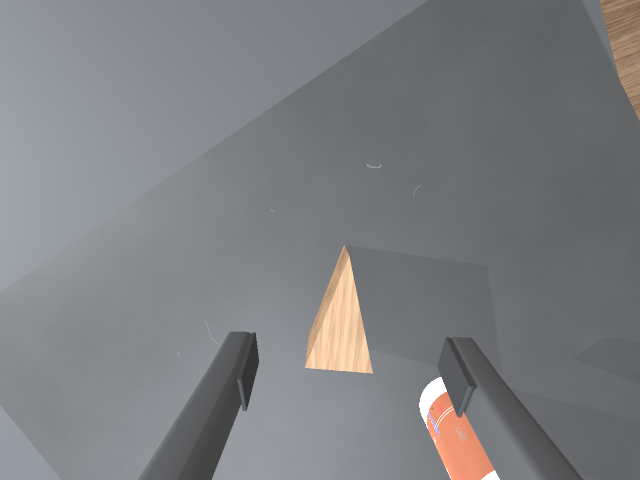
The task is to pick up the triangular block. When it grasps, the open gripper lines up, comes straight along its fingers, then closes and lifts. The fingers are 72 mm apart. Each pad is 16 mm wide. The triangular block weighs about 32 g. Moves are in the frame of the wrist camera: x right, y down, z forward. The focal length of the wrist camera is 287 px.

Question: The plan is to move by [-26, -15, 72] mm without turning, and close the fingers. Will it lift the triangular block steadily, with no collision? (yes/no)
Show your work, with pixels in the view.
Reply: Open fingertips: [241, 282] and [352, 285]
Their height above the table: 13 mm
Way in: a finger hits the triangular block at [364, 332].
Answer: no

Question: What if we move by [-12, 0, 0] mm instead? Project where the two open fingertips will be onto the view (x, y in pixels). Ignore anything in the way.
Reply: [226, 347] and [409, 352]

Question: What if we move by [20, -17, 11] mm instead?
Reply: [308, 298] and [476, 302]
